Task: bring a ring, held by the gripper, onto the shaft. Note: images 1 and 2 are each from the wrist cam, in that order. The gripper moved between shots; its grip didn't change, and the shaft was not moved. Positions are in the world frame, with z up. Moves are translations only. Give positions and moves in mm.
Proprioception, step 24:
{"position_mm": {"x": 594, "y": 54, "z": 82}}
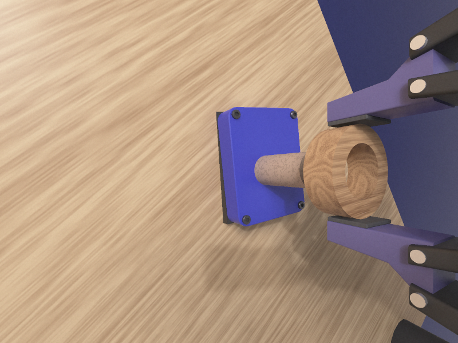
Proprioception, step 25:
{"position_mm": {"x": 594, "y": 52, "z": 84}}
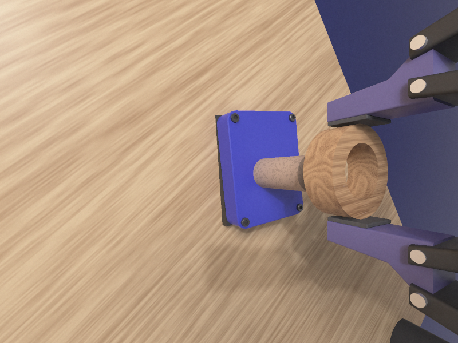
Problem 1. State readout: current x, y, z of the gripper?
{"x": 594, "y": 52, "z": 84}
